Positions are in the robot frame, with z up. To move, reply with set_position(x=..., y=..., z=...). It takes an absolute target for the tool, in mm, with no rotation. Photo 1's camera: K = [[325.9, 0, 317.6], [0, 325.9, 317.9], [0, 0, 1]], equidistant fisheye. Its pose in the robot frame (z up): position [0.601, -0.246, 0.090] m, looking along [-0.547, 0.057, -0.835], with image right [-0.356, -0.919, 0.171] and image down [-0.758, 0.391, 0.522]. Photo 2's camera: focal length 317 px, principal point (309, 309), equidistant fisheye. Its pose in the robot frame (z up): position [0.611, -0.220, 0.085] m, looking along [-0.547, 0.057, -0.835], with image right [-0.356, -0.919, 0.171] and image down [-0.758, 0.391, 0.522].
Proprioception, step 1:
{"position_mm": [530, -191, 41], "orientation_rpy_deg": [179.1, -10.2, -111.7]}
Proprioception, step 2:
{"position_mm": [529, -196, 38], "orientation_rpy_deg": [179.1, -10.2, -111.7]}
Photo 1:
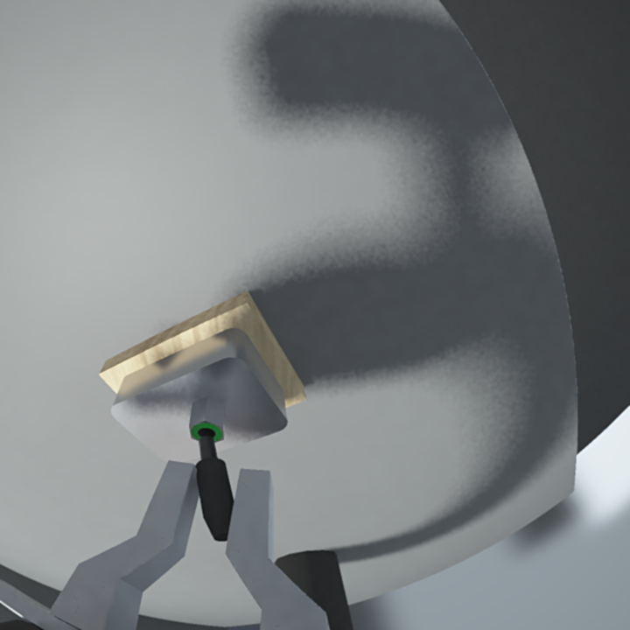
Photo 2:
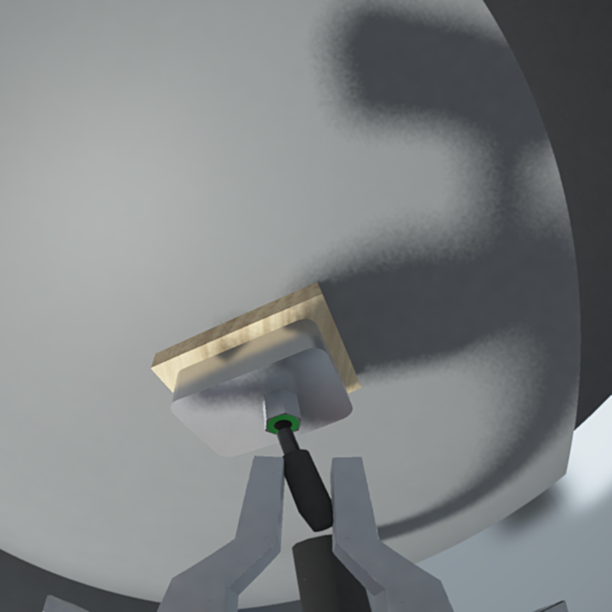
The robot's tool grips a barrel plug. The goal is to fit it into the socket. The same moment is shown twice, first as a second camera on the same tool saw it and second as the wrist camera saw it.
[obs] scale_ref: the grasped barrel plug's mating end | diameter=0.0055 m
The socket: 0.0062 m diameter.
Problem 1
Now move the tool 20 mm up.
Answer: set_position(x=529, y=-196, z=58)
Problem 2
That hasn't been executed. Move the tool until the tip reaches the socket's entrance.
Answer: set_position(x=529, y=-196, z=36)
